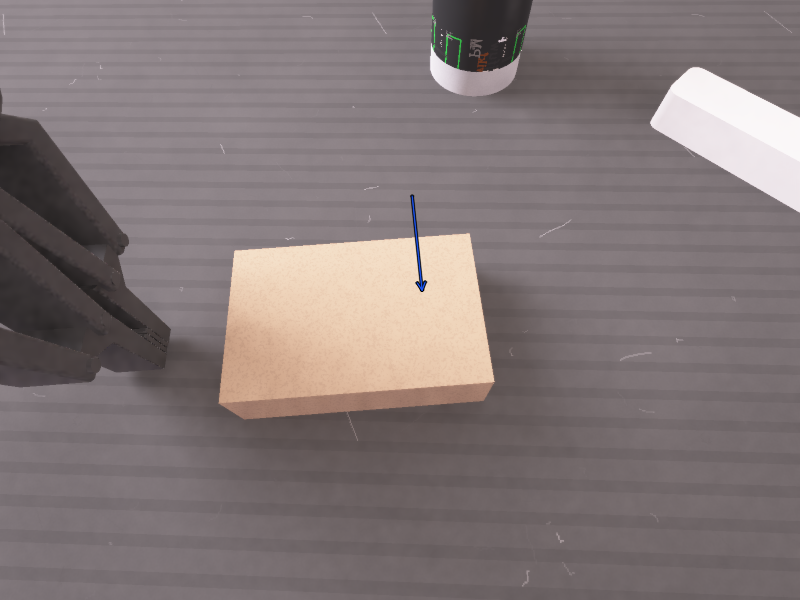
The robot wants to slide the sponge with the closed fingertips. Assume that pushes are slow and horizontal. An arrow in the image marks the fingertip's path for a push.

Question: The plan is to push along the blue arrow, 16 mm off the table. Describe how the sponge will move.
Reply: It slides, and turns clockwise by about 20° (seen from above).

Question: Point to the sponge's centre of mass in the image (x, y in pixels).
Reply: [358, 325]
